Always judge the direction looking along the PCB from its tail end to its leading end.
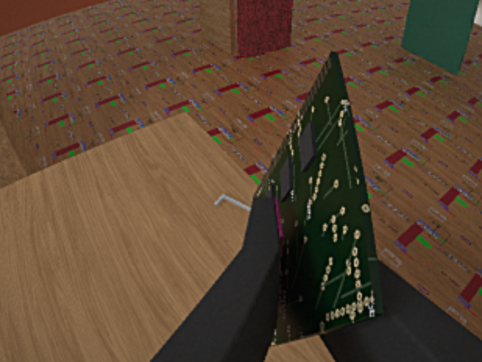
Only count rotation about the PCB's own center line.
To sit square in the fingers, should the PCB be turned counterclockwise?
yes
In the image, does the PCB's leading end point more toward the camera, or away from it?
away
